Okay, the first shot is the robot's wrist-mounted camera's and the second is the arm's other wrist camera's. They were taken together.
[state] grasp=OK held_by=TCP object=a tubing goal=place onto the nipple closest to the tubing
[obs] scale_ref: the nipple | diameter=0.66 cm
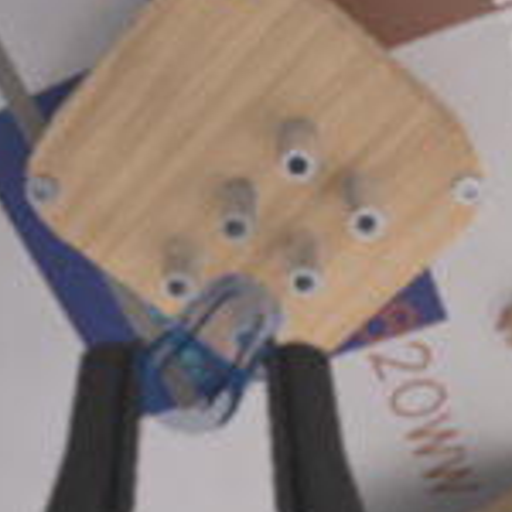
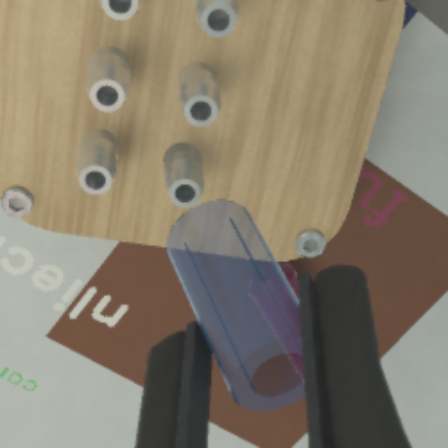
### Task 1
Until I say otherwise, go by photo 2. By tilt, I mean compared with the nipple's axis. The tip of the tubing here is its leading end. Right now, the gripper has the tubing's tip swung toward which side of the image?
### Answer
Left
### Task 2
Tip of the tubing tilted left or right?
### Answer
Left
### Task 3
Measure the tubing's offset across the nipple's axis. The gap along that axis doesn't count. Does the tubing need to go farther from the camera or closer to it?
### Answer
Closer to the camera, by 3.9 mm.
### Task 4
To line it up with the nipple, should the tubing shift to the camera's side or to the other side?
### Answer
the camera's side
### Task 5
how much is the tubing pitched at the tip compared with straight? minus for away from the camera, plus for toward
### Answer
+11.3°
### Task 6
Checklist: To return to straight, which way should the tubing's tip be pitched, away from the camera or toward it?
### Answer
The tip should be pitched 11.3° away from the camera.
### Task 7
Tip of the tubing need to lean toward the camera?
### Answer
No
